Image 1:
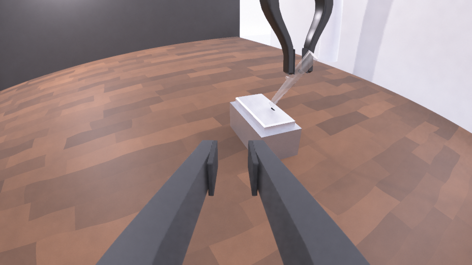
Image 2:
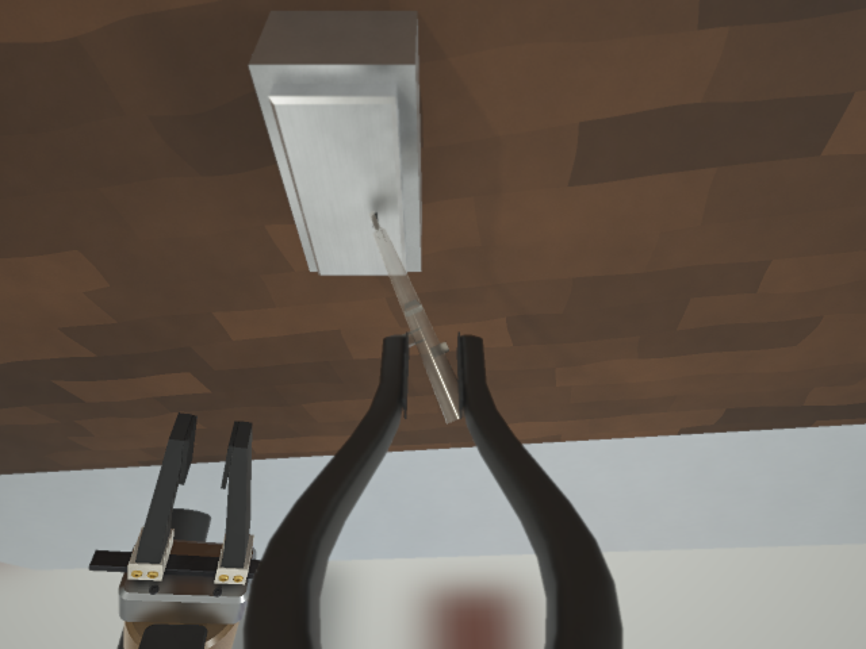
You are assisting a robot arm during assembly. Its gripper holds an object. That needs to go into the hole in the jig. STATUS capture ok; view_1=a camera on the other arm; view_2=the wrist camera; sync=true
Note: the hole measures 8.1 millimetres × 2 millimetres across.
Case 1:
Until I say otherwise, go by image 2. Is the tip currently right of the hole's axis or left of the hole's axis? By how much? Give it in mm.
left, 1.1 mm

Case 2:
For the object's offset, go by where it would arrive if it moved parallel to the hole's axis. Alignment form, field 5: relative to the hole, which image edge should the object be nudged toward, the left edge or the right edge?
Right edge

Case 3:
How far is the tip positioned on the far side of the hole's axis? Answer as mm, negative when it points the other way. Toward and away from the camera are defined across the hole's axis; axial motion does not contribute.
-4.6

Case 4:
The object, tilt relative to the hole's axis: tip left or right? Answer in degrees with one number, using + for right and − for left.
-27

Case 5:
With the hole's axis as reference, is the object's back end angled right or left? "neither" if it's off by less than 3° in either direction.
right

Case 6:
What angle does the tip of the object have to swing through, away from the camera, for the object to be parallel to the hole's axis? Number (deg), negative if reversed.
19

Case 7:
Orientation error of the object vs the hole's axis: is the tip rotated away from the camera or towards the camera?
towards
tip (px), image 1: [270, 105]
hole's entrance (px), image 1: [272, 109]
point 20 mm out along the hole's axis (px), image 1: [274, 91]
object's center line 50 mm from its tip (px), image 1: [300, 70]
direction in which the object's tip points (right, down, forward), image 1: [-0.49, 0.61, 0.62]
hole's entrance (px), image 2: [375, 221]
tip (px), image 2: [372, 216]
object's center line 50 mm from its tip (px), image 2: [433, 355]
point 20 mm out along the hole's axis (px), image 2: [371, 265]
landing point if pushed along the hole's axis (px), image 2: [372, 210]
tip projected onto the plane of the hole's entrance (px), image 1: [270, 107]

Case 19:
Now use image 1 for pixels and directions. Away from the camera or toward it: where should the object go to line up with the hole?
Toward it

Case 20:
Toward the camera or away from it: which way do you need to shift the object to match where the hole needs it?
Toward
